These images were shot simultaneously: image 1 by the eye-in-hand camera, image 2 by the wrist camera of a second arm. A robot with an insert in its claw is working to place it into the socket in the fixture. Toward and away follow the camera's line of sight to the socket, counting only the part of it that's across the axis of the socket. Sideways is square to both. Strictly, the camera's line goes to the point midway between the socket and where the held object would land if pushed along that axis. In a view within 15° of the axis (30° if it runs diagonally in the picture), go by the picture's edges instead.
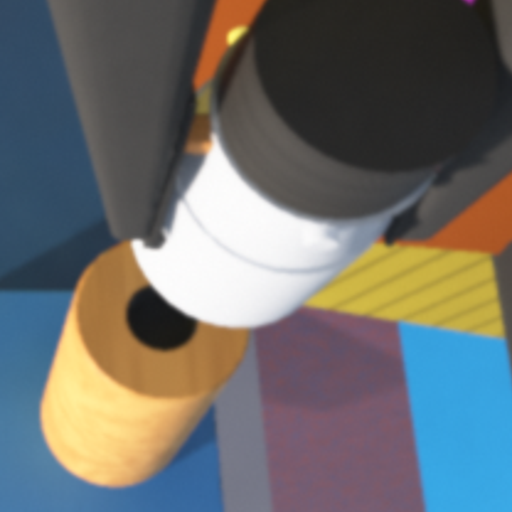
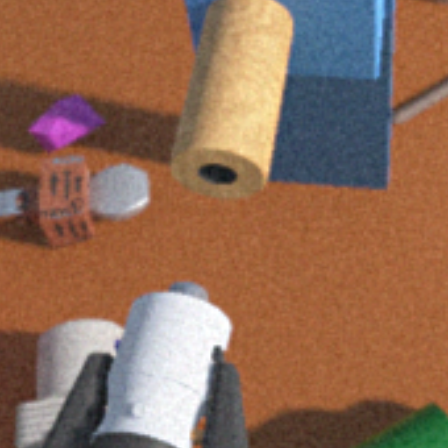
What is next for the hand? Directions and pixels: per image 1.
Tilt the insert's back end 5.0° left and 2.2° away from the camera, pivoting on its leading end. Shift the insert 1.7 mm left and 3.1 mm away from the camera. Then guide it straight in.
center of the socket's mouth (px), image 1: x=162, y=316
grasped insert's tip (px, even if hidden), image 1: x=214, y=247
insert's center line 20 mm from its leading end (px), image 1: x=276, y=175
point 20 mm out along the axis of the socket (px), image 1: x=192, y=254
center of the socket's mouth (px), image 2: x=217, y=174
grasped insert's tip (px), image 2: x=189, y=291
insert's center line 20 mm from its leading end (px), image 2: x=161, y=385
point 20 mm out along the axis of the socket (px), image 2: x=200, y=254
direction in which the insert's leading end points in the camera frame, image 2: [0.14, -0.69, 0.71]
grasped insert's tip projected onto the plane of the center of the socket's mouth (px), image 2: x=215, y=166
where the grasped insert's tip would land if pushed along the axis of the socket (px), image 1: x=164, y=343

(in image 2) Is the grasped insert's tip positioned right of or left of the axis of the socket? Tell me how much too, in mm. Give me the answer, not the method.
left, 0.8 mm
